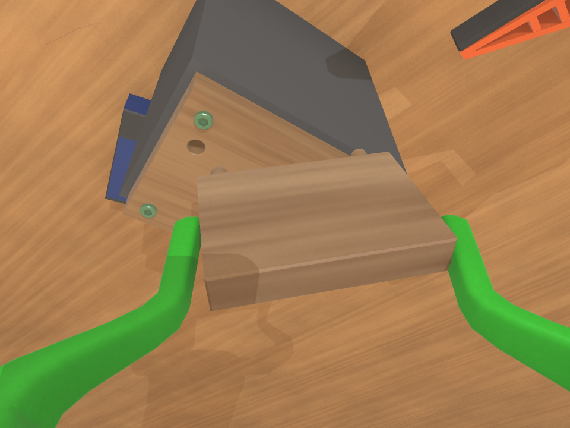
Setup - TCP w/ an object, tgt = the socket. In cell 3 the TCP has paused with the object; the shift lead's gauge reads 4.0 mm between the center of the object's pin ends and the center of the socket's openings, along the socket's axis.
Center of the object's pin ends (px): [289, 163]
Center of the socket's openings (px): [256, 176]
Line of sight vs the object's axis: 32.2°
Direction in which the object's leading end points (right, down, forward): [-0.19, -0.58, 0.79]
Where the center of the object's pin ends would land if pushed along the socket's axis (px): [288, 153]

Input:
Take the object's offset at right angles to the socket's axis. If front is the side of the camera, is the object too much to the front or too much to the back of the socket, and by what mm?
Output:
Too much to the front, 7.1 mm.

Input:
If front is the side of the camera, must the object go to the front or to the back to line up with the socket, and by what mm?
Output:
To the back, 7.1 mm.

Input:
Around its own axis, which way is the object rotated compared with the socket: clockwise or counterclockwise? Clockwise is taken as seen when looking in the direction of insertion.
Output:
Counterclockwise

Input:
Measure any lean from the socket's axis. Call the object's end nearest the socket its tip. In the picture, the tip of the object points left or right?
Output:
left

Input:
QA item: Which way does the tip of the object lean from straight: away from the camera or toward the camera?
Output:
The tip leans 7.5° away from the camera.
